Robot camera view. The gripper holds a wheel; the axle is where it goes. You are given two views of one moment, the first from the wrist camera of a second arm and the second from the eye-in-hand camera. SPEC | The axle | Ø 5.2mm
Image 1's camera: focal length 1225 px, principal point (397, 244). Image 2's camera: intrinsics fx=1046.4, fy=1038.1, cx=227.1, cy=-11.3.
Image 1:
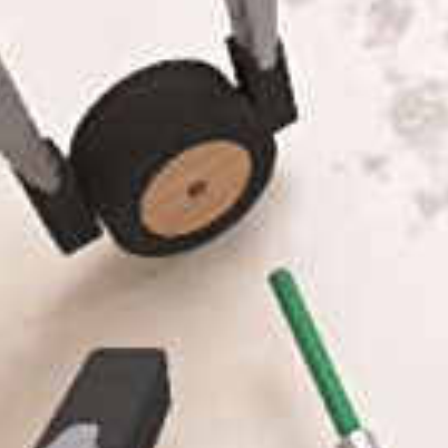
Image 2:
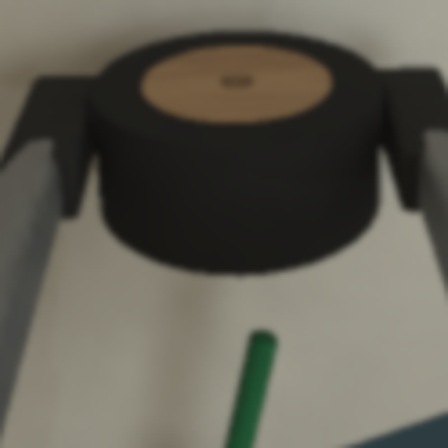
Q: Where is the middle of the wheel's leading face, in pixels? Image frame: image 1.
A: (197, 189)

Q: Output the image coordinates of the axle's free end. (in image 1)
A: (277, 272)

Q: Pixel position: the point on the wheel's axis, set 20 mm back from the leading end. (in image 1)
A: (154, 134)

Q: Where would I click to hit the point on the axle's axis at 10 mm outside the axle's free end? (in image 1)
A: (261, 236)

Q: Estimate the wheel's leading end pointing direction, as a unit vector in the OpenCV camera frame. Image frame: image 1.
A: [0.57, 0.67, -0.47]

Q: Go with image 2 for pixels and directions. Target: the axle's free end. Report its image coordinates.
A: (264, 336)

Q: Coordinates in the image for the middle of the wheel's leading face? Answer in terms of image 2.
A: (239, 199)

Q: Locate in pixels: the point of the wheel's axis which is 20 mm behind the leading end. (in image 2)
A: (236, 83)

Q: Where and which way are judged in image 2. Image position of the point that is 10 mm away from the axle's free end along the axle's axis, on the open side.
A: (275, 289)

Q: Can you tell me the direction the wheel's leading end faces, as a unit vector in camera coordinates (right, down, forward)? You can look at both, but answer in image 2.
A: [0.03, 0.95, 0.32]

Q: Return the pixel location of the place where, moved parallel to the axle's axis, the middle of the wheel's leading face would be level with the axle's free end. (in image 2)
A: (212, 332)

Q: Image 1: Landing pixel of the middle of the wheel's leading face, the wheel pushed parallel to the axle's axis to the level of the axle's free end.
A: (239, 286)

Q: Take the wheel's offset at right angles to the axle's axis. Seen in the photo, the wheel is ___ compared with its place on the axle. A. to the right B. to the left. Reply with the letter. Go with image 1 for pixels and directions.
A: B

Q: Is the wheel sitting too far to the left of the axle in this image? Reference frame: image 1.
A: Yes

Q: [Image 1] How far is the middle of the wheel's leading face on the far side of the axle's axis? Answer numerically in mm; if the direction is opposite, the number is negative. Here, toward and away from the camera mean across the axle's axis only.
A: -2

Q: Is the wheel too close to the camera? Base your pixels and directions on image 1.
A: Yes.

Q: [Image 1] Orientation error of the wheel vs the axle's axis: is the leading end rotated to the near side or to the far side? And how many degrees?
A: near side, 3.7 degrees

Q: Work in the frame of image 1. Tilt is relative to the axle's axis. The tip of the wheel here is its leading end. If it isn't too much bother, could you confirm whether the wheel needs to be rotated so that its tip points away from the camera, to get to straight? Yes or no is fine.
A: Yes

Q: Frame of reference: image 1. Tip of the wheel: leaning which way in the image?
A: Right

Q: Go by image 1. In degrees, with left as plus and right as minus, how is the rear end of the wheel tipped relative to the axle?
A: +11.3°
